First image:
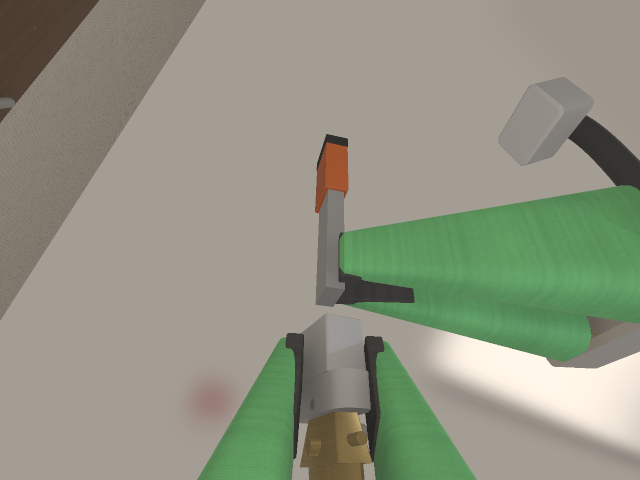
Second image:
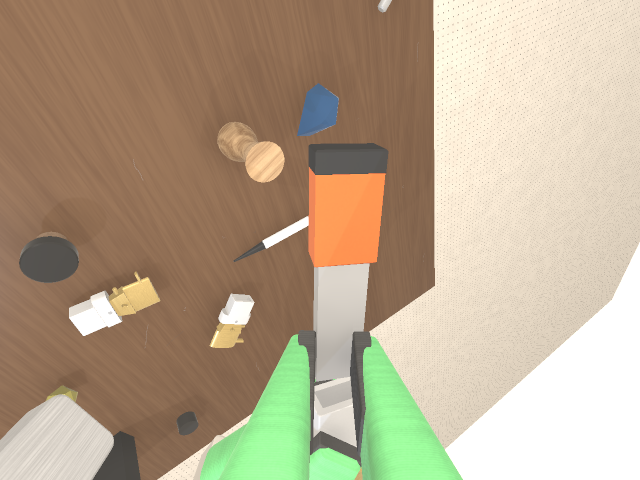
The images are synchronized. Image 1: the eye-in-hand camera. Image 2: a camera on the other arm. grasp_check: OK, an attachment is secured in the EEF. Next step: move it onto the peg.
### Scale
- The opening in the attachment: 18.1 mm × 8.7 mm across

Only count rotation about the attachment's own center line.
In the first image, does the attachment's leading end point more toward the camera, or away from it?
away
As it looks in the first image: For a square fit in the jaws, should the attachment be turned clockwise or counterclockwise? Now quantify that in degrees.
counterclockwise, 25 degrees
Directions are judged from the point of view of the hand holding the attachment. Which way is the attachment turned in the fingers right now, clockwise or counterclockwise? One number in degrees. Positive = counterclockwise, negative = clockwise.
-25
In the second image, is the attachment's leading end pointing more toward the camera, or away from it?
toward
